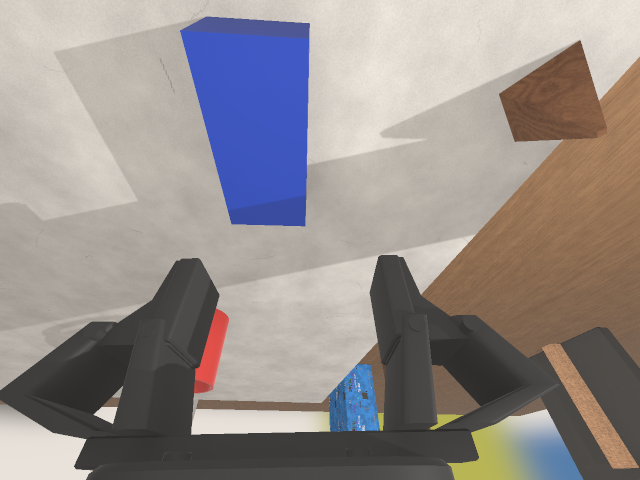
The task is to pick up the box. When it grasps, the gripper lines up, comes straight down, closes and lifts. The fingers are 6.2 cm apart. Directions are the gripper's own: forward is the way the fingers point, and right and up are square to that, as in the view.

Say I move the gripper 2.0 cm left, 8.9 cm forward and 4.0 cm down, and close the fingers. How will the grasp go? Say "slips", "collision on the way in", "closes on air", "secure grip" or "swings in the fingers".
secure grip

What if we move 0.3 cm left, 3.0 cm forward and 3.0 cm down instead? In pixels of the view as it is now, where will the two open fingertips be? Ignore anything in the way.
[238, 264] and [351, 262]

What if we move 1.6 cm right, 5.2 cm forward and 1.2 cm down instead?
[271, 211] and [384, 209]
